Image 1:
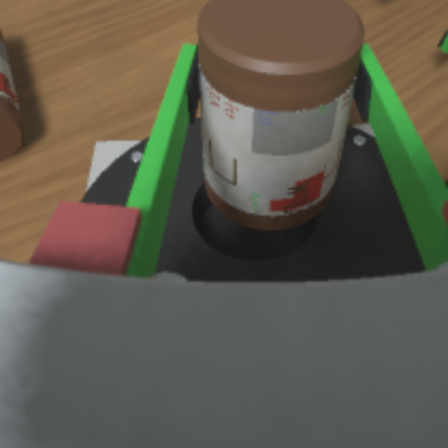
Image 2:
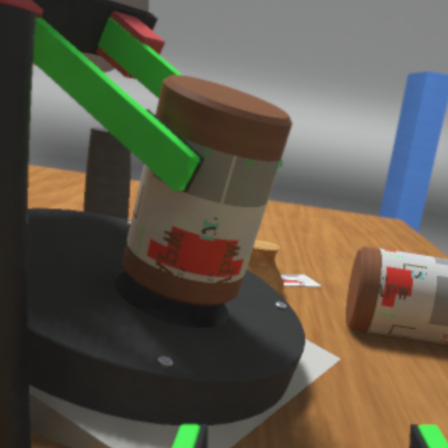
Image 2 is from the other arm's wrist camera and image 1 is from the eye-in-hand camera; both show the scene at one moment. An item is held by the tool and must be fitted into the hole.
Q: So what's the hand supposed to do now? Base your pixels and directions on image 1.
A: Swing the item's tail end 3 deg left, pivoting on its leading end. Move the item 0.49 cm left and 0.42 cm towards the camera. Then slide it straight in.
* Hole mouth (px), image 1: [255, 207]
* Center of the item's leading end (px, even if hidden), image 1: [268, 180]
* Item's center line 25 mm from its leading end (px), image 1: [272, 135]
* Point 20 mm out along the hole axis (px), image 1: [255, 174]
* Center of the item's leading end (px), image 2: [180, 279]
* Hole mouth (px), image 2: [172, 297]
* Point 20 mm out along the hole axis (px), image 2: [186, 254]
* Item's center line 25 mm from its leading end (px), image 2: [196, 222]
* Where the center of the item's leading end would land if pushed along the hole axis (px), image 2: [172, 303]
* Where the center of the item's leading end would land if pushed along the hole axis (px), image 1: [268, 199]
